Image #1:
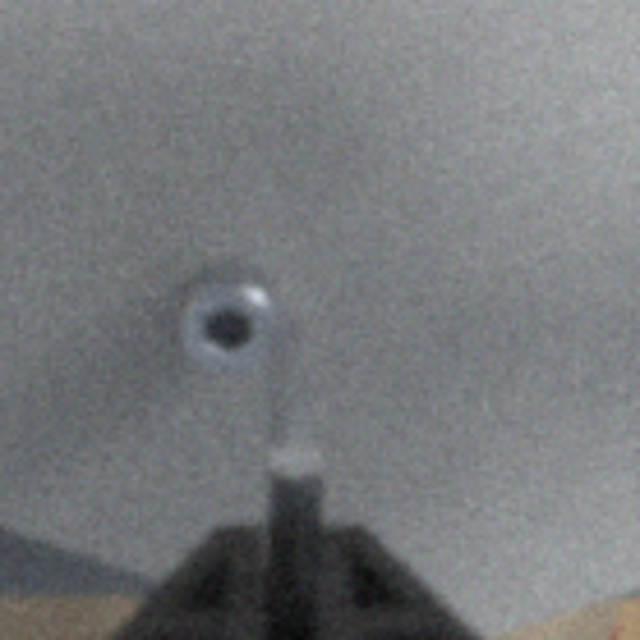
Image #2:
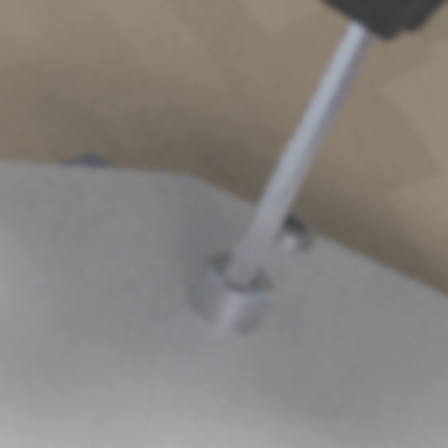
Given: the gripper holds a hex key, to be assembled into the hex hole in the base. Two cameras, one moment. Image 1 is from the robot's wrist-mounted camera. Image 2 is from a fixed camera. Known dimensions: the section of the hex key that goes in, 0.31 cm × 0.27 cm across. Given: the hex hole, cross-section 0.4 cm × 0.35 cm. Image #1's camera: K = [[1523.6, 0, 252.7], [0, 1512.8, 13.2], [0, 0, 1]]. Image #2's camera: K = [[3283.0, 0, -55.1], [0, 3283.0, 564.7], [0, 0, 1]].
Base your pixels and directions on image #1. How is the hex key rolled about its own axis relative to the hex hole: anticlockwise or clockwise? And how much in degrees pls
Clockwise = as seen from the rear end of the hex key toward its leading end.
Can't tell exactly from this view: somewhere between 23° clockwise and 7° anticlockwise. A closer look or another angle would help.

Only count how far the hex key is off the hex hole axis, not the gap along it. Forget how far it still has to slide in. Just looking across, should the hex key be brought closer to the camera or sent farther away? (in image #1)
farther away

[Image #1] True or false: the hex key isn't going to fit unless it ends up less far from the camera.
False

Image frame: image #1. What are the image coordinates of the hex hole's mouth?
(227, 331)

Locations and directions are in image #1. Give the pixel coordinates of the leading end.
(285, 325)

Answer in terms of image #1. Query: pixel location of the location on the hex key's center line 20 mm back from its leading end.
(288, 478)

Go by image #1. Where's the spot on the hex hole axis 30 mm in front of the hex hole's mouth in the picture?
(214, 585)

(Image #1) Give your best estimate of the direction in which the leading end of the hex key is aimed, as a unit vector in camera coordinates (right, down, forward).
[0.01, -0.29, 0.96]

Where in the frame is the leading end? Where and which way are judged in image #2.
(235, 279)

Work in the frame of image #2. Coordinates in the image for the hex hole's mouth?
(241, 273)

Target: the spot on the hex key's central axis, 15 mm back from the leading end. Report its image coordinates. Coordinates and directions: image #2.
(300, 150)

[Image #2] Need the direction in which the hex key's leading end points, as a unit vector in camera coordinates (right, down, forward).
[-0.37, 0.78, 0.50]

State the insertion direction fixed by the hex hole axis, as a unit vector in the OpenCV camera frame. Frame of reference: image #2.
[-0.37, 0.78, 0.50]

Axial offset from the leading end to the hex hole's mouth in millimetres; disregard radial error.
1.1 mm

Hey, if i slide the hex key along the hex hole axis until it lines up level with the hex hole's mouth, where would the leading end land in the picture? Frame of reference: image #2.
(231, 288)

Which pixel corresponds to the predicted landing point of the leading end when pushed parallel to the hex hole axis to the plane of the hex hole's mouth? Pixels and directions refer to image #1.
(285, 318)
